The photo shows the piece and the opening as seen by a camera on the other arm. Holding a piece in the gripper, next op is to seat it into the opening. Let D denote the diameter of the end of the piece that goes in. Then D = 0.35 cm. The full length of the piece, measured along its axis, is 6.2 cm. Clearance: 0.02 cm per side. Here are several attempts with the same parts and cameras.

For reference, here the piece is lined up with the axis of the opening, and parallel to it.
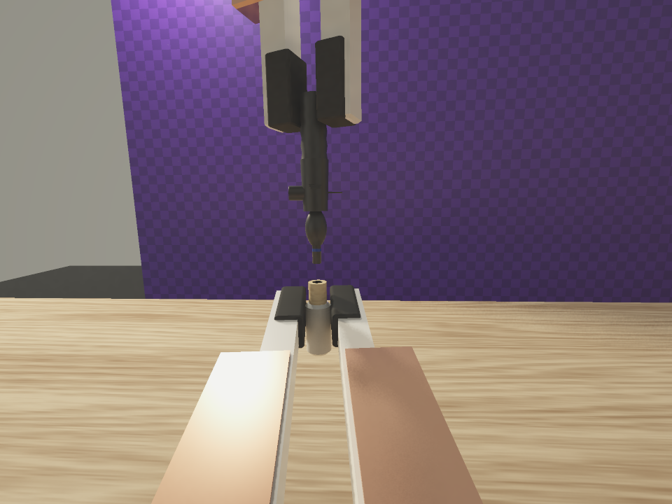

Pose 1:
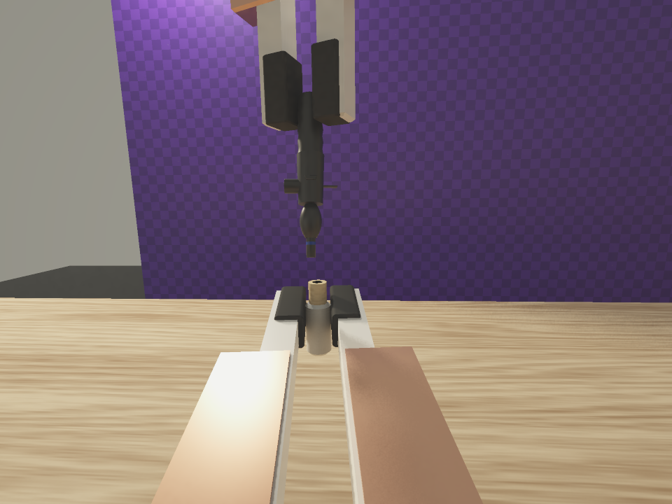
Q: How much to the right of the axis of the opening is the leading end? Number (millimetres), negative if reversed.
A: -2.2

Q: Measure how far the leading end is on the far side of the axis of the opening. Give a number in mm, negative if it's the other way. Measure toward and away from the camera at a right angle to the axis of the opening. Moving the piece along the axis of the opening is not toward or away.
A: -4.1

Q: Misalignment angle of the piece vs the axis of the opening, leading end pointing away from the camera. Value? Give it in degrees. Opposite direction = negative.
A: -12
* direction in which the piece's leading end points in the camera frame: [0.01, 1.00, -0.05]

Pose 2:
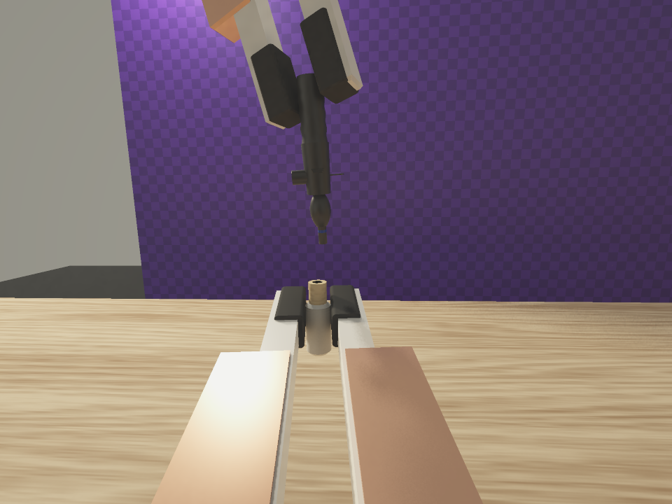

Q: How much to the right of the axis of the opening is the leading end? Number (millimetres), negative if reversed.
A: 2.7

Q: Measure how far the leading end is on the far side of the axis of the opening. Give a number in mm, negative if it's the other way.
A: 7.4

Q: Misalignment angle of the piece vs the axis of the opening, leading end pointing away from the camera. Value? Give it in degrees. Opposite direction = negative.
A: 7
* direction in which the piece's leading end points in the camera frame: [0.07, 0.96, 0.28]

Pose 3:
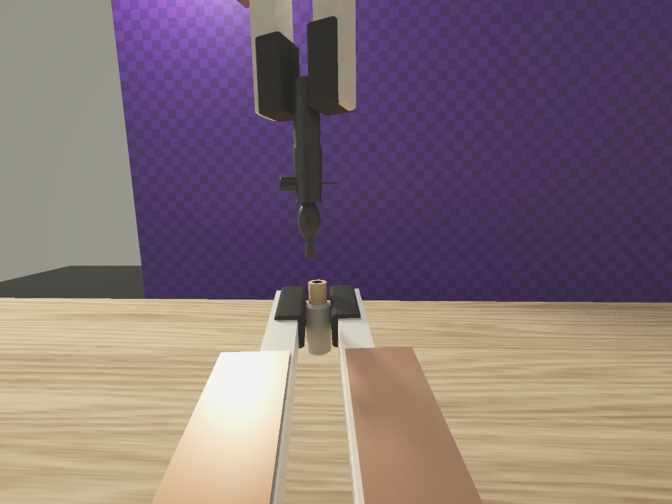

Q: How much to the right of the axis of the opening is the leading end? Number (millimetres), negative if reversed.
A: -2.5

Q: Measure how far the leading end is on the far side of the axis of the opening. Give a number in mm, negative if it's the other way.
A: -4.3

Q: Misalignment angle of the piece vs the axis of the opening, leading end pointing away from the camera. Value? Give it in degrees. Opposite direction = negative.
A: 0
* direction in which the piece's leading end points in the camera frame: [0.01, 0.99, 0.16]

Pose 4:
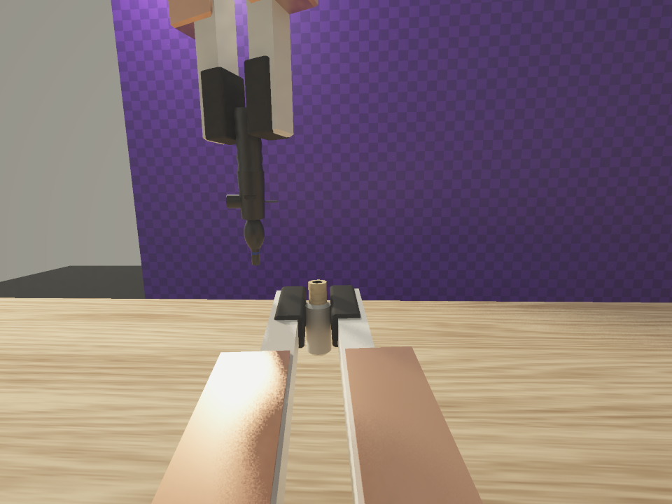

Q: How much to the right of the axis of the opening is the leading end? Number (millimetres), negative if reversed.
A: -24.9

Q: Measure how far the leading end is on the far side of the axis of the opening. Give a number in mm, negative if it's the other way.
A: 17.0

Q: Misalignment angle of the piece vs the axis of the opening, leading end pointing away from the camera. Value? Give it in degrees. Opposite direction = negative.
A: 8
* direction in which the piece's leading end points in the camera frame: [-0.02, 0.96, 0.29]

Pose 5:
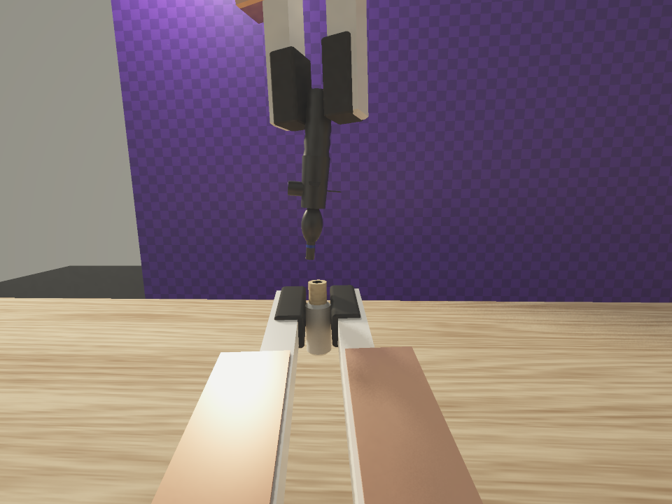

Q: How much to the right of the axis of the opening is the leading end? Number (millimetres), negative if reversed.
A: -2.7

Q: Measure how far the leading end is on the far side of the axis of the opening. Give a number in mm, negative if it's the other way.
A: 2.6

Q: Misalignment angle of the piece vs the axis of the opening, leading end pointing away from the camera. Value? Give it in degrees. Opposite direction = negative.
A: 3
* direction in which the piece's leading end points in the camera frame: [-0.08, 0.98, 0.19]
